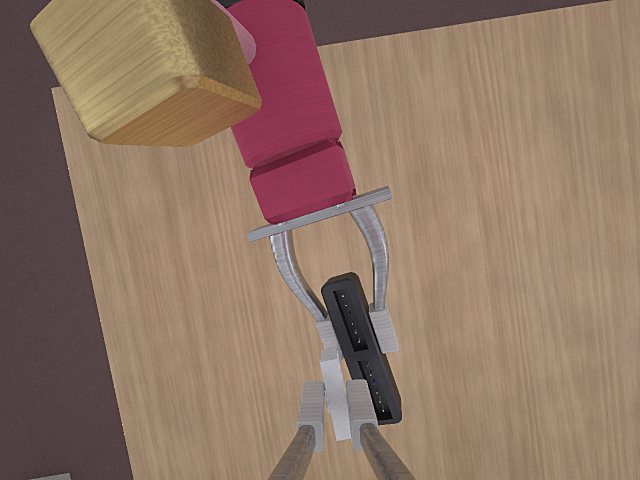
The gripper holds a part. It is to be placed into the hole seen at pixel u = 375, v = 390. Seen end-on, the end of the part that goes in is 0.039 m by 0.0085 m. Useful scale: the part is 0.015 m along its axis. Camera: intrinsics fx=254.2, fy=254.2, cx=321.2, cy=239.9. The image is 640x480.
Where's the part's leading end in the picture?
(336, 382)
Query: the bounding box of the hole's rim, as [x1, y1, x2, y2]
[357, 358, 393, 420]
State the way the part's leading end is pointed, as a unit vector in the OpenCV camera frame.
[0.02, -0.03, 1.00]
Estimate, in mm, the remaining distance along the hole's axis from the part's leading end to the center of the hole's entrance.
18.8 mm
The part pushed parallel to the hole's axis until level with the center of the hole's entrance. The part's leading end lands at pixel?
(342, 362)
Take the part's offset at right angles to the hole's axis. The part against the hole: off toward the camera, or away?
toward the camera
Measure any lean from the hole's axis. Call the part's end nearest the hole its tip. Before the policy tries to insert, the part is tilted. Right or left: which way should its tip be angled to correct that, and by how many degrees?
Right, 13 degrees
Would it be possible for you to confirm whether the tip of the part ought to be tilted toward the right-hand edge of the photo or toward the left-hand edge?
It ought to be tilted toward the right-hand edge.
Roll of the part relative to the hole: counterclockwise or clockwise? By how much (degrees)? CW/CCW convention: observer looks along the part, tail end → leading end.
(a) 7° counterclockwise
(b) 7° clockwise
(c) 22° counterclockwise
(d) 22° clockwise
b
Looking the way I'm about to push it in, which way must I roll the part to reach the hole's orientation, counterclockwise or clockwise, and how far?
Counterclockwise, 7°.
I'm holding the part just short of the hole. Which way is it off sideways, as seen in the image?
Left.
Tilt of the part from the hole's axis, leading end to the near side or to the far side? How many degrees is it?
Far side, 8°
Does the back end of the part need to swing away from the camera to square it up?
Yes
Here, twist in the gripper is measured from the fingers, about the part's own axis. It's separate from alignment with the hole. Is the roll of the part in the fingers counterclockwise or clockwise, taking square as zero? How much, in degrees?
Counterclockwise, 9°
